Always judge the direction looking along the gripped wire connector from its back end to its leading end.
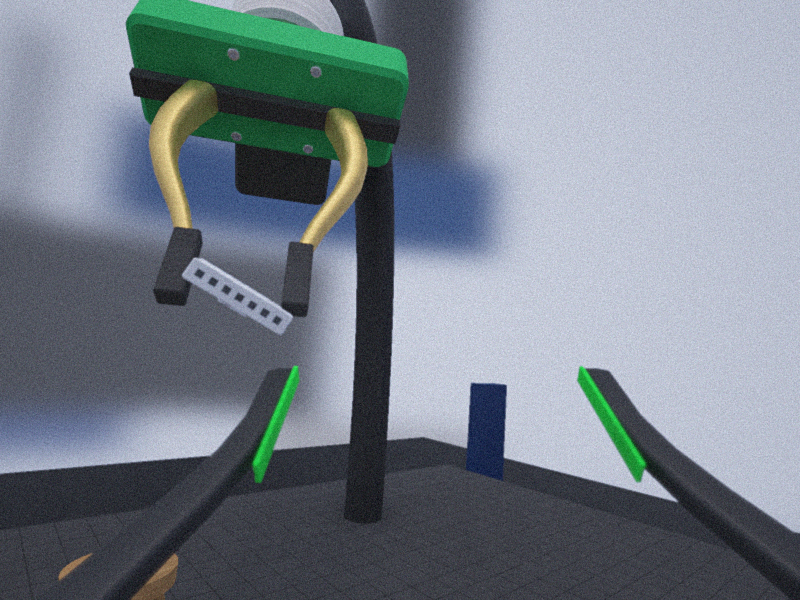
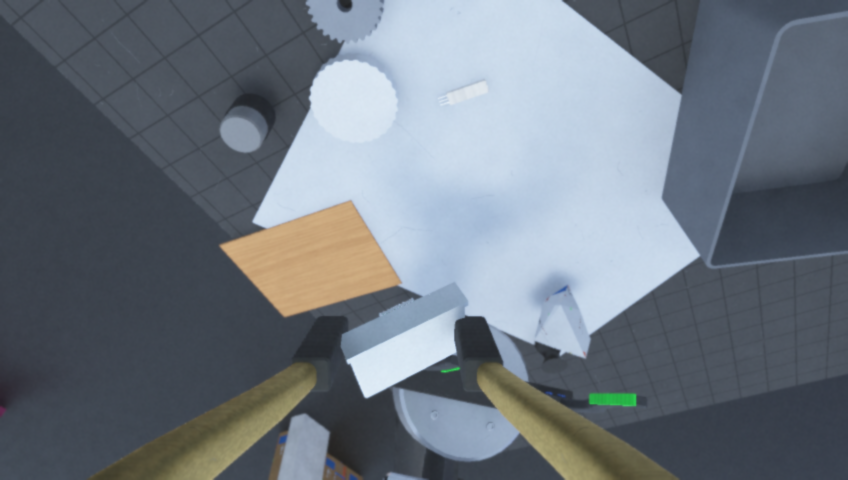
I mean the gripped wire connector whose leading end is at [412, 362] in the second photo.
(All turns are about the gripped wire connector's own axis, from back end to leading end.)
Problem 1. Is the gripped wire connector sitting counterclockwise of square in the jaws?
Yes
